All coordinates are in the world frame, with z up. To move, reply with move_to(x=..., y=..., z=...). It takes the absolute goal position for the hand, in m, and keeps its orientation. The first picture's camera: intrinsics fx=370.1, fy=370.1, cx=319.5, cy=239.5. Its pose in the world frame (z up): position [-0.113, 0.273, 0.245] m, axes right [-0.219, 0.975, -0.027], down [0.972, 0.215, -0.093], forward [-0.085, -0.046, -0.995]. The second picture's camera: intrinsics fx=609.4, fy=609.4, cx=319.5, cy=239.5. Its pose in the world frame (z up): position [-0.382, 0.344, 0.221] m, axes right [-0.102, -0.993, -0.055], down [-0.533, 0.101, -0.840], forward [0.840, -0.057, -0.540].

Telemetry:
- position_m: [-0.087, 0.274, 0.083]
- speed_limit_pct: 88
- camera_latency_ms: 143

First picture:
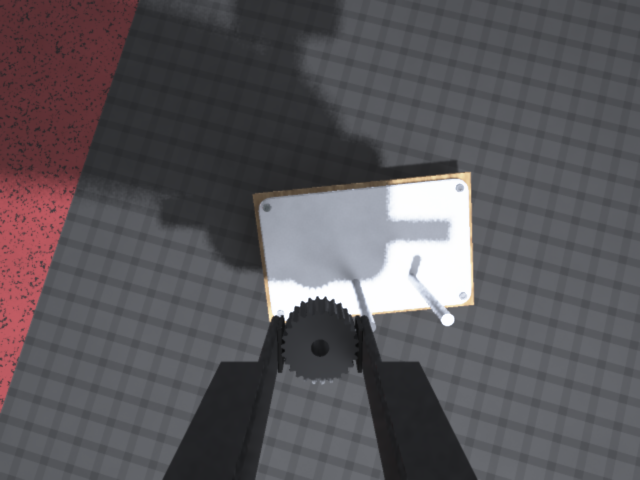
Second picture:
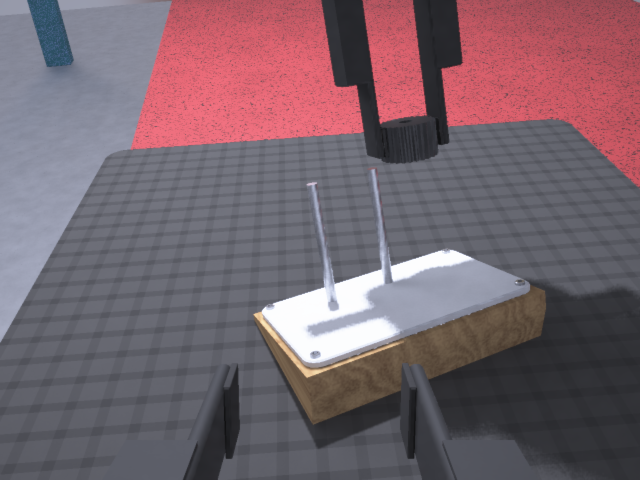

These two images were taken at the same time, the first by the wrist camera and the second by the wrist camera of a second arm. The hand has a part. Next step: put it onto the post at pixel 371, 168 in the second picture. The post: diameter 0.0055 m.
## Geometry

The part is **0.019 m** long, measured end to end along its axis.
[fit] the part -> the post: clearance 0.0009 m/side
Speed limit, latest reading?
88%
